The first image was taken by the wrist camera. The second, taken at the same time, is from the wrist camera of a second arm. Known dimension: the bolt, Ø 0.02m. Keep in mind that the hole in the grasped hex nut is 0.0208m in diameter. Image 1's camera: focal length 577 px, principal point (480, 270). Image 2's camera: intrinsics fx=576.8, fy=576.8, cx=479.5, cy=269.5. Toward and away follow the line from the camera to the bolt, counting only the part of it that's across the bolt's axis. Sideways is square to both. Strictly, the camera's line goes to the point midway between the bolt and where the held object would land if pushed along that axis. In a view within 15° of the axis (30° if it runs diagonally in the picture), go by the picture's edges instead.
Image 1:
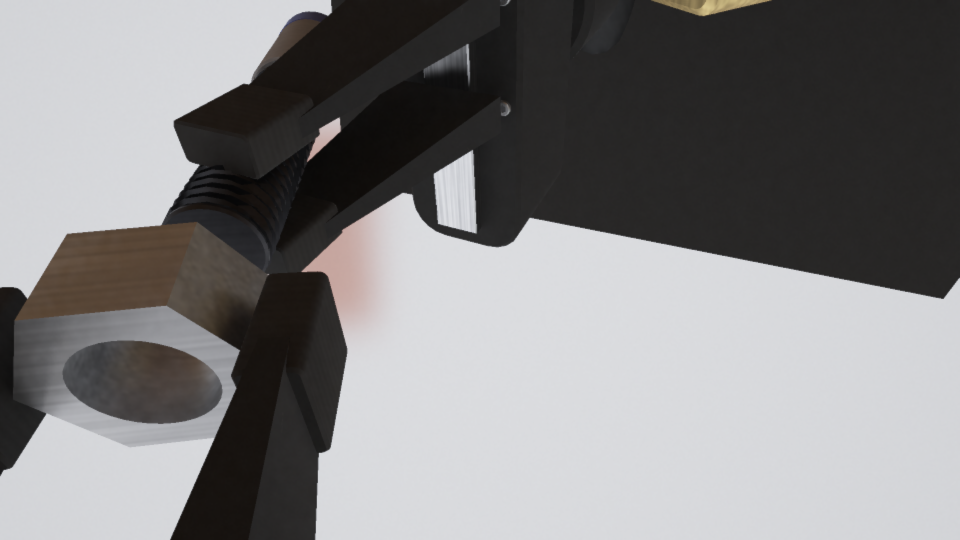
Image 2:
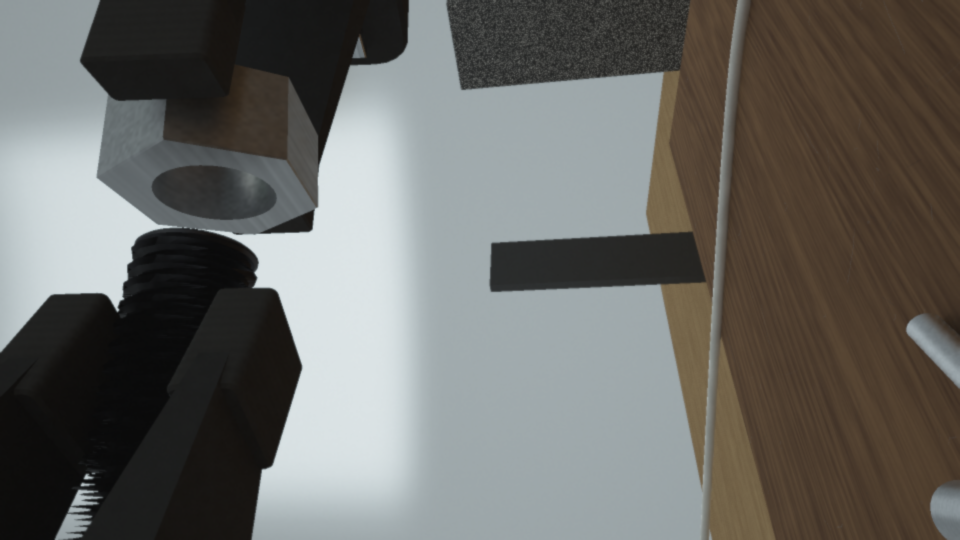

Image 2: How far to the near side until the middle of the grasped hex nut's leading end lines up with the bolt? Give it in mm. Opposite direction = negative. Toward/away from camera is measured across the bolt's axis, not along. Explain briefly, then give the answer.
Image 2: leading end at (216, 195), bolt at (199, 252)
Image 1: leading end at (176, 299), bolt at (214, 250)
Let g be the gap along the axis, d the offset away from image 2's camera, and s the offset to the right in image 2
s ≈ 1.0 mm
In image 2 it looks 11.0 mm out along the axis: 0.92 g - 0.4 d = 11.0
In image 1 it looks 10.0 mm out along the axis: 0.68 g + 0.67 d - 0.31 s = 10.0
Solving: g = 12.9 mm, d = 2.3 mm
Answer: 2.3
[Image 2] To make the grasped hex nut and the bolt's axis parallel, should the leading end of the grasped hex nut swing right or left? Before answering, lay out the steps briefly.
Leading end at (216, 195)
10 mm back along its center line: (219, 148)
If it were straight, that would be at (225, 149)
The difference has a component of 6.0 px left
At about 5.86 px/mm, that's 6.0 / 5.86 = 1.0 mm
Its back end leans asin(1.0 / 10) = 6° that way, so its leading end points right
Answer: left
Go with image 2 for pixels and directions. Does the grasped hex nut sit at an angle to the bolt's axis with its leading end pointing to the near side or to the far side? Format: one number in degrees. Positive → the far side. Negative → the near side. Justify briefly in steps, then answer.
Leading end at (216, 195)
10 mm back along its center line: (219, 148)
If it were straight, that would be at (225, 149)
The difference has a component of 0.6 px to the near side
At about 2.91 px/mm, that's 0.6 / 2.91 = 0.2 mm
Its back end leans asin(0.2 / 10) = 1° that way, so its leading end points to the far side
Answer: 1
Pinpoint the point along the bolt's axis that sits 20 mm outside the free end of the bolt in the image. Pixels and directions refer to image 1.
(174, 328)
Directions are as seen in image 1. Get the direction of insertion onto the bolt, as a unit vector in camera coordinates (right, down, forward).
[-0.04, -0.64, 0.76]
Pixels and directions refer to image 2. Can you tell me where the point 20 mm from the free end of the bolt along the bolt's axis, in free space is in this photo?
(218, 155)
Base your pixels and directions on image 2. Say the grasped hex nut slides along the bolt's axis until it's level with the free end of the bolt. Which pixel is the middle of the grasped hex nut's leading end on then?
(204, 259)
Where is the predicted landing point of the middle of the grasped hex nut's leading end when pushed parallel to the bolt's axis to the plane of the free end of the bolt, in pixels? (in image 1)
(201, 251)
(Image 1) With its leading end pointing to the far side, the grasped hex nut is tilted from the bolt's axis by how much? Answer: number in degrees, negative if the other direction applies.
-1
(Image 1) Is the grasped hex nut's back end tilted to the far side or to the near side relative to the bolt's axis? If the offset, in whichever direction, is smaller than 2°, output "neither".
neither
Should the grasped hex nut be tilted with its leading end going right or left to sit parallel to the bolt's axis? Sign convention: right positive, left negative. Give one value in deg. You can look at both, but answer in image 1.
6
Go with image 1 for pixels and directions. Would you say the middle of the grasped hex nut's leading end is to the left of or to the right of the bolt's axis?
left
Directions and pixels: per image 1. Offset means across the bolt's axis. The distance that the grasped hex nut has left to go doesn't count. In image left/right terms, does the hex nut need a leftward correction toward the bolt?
No
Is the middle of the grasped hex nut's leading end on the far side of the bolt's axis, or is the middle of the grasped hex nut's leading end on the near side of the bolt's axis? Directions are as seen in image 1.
far side
